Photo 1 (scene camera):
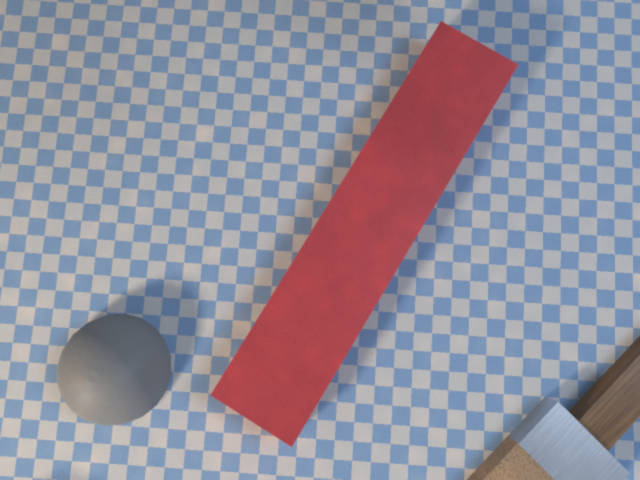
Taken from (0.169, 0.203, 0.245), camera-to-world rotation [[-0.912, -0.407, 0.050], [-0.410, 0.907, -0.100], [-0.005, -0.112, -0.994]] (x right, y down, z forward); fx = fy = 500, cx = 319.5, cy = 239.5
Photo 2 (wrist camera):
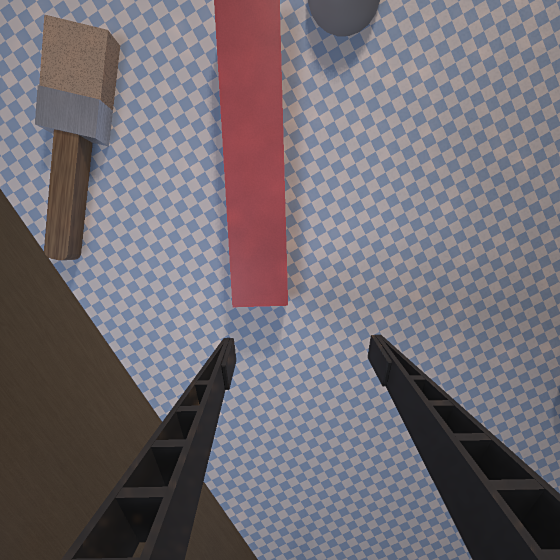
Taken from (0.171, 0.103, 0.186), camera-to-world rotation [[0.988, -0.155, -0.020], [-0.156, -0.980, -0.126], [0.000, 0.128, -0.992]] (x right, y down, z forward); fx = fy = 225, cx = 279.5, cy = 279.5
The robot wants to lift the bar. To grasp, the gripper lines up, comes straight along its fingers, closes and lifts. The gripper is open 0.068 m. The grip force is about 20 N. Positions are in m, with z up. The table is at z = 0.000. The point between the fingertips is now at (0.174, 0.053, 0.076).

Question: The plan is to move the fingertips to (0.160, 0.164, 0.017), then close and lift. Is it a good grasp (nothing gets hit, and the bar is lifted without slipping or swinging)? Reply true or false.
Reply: true

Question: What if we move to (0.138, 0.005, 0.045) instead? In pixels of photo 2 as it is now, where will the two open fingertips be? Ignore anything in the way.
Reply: (205, 403) and (304, 400)

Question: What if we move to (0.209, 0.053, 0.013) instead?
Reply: (294, 307) and (381, 305)

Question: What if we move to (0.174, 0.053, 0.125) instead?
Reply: (203, 419) and (431, 414)
